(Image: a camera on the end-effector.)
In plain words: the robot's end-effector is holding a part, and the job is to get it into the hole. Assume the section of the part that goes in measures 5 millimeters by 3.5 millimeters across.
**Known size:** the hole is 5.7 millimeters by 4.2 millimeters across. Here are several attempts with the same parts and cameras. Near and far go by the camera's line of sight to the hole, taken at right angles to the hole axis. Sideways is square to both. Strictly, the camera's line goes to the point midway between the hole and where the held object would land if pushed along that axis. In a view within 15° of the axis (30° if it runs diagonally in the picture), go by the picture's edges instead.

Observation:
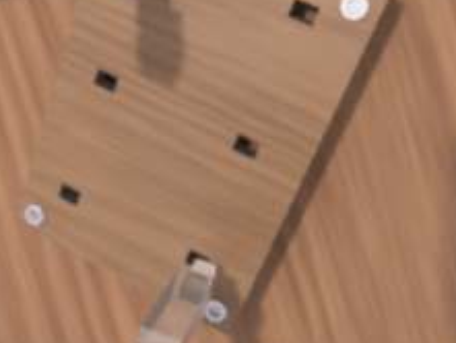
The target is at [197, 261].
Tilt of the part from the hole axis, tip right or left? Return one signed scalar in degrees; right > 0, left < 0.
-2.8
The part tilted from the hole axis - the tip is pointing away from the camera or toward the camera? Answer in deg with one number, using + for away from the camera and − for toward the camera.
-0.8
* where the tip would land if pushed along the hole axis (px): [211, 259]

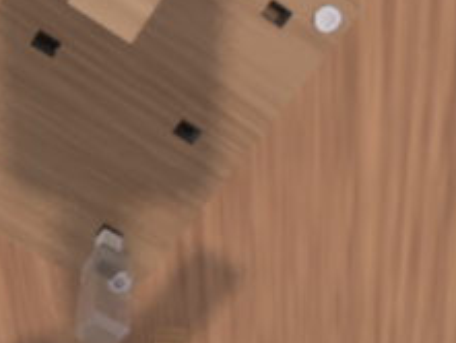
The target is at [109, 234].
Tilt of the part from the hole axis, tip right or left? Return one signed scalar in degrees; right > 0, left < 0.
0.0
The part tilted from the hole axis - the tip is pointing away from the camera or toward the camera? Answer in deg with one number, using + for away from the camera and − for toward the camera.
0.0
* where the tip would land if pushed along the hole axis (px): [109, 234]

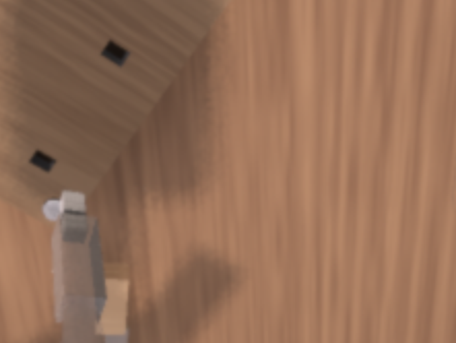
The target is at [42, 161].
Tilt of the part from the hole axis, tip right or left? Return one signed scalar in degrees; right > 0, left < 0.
-8.6
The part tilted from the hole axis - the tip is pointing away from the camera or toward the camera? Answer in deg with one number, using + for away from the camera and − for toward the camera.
-7.6
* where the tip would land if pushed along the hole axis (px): [74, 175]

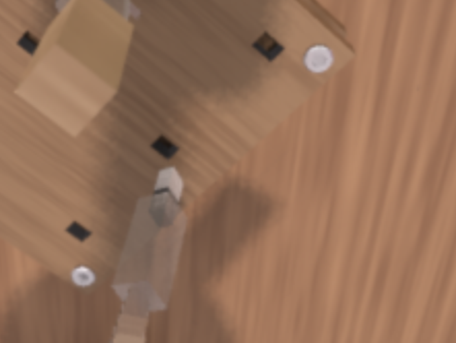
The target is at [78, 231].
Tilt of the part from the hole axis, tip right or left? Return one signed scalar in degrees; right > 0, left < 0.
5.5
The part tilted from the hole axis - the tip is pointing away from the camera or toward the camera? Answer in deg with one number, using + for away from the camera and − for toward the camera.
-10.1
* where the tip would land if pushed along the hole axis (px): [172, 167]

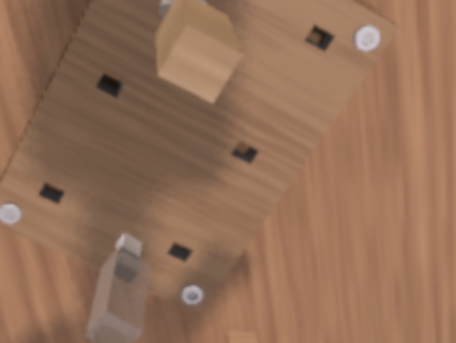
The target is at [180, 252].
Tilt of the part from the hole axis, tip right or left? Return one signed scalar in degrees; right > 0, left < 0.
4.0
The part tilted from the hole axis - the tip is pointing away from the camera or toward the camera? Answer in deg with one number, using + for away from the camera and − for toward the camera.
1.2
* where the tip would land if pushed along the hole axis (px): [130, 216]
